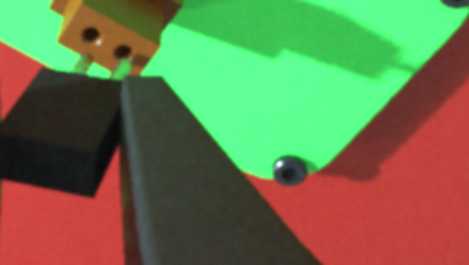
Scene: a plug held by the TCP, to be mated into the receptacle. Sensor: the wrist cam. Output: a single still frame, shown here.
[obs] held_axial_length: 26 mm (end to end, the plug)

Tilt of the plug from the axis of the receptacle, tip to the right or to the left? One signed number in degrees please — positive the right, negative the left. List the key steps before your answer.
Tip at (105, 62)
20 mm back along its center line: (60, 137)
If it were straight, that would be at (88, 158)
The difference has a component of 31.0 px to the left
At about 8.98 px/mm, that's 31.0 / 8.98 = 3.5 mm
Its back end leans asin(3.5 / 20) = 10° that way, so its tip points to the right
Answer: 10
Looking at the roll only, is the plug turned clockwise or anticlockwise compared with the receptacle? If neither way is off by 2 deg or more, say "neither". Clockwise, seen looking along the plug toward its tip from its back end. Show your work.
Across its tip, its midline runs from (79, 58) to (131, 66)
Matched to the receptacle, that would run from (83, 47) to (127, 77)
So it's rolled about 28° anticlockwise
Answer: anticlockwise
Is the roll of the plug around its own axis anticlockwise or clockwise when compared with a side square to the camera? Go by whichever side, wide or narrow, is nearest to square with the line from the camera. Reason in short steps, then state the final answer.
Across its tip, its midline runs from (79, 58) to (131, 66)
Square to the camera, that would run from (82, 48) to (128, 76)
So it's rolled about 25° anticlockwise
Answer: anticlockwise
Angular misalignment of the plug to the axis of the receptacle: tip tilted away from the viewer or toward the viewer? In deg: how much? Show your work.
Tip at (105, 62)
20 mm back along its center line: (60, 137)
If it were straight, that would be at (88, 158)
The difference has a component of 13.9 px toward the viewer
At about 7.08 px/mm, that's 13.9 / 7.08 = 2.0 mm
Its back end leans asin(2.0 / 20) = 6° that way, so its tip points away from the viewer
Answer: away, 6 deg
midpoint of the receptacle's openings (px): (108, 45)
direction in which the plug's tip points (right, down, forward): [0.29, -0.36, 0.89]
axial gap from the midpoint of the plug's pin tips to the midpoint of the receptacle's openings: 4.4 mm
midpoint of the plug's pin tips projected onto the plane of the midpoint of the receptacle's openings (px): (108, 45)
